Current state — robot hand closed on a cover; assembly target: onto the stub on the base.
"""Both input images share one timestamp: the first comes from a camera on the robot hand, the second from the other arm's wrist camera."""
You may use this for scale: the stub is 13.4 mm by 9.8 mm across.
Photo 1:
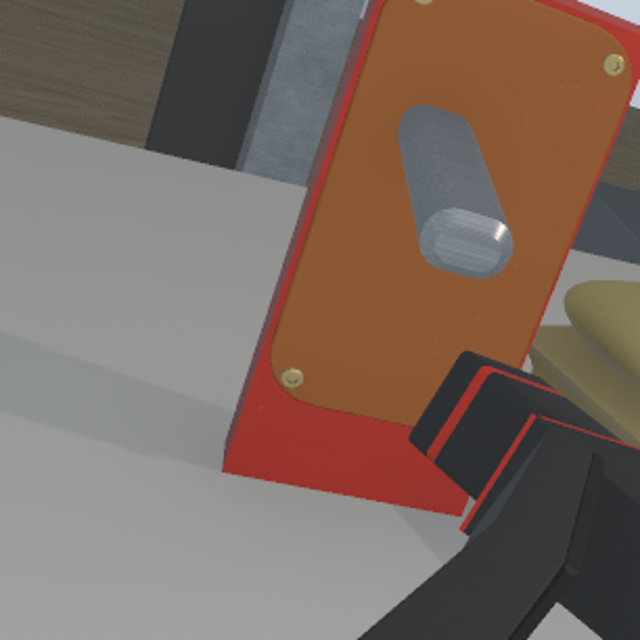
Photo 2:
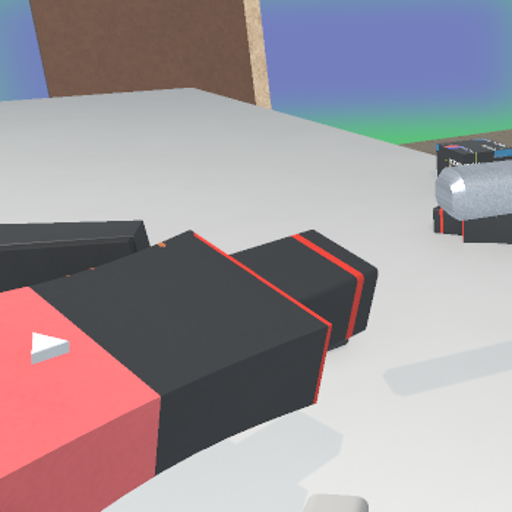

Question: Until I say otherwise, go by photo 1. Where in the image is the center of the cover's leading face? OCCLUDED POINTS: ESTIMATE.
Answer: [476, 407]
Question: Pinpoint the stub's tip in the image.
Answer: [468, 249]
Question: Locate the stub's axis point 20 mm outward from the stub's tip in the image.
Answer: [485, 308]
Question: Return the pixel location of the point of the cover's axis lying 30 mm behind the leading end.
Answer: [630, 535]
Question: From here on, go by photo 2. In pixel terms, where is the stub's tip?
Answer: [443, 195]
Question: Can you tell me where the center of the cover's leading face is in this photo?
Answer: [338, 279]
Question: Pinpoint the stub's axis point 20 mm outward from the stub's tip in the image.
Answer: [344, 208]
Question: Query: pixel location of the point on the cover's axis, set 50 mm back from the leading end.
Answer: [69, 386]
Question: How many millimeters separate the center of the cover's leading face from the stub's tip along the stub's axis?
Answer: 22.9 mm
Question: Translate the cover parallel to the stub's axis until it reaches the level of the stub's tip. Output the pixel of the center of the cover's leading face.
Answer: [451, 259]
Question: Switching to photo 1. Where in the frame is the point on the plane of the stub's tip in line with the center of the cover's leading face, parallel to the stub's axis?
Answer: [458, 330]
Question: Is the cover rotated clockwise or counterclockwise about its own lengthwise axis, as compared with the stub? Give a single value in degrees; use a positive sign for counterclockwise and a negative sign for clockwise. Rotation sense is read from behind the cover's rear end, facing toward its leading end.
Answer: -17
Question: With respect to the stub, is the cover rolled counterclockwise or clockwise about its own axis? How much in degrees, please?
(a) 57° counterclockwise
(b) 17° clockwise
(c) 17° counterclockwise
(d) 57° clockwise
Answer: b
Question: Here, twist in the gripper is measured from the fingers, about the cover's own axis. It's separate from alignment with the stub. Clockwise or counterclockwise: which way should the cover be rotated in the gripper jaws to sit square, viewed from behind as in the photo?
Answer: Clockwise
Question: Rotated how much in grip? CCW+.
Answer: +3°
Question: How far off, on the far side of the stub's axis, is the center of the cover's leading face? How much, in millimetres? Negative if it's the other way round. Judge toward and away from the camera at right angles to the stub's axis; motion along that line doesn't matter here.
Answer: 12.3
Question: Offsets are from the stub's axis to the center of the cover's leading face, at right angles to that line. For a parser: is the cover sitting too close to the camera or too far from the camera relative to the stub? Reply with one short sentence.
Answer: It is too far from the camera.
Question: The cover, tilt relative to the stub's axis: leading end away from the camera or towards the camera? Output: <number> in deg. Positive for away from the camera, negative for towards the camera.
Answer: -16
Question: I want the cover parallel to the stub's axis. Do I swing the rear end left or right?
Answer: Left
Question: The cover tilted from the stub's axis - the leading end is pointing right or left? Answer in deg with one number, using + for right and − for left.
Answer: -28
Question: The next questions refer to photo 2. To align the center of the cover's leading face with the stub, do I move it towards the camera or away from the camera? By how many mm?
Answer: Towards, 1.2 mm
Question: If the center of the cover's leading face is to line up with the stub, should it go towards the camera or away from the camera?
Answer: Towards
